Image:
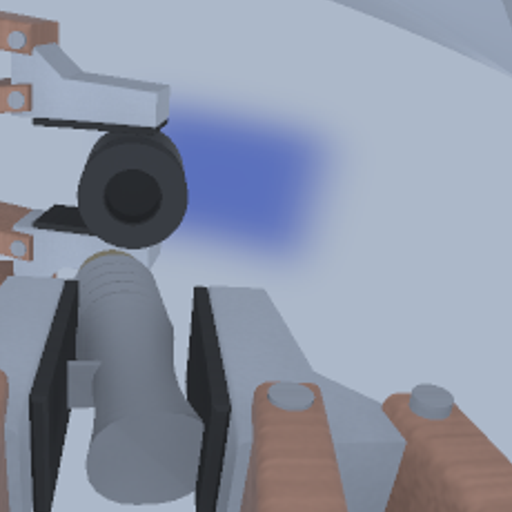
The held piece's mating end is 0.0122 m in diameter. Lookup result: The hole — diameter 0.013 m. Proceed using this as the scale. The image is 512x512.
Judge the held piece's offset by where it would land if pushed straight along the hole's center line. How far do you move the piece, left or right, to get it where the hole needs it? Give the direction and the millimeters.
2.6 mm right
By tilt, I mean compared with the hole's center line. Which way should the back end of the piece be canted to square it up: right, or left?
It should be canted left.
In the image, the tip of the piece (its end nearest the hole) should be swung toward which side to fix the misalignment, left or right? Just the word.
right
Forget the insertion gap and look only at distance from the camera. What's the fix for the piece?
Move it toward the camera.
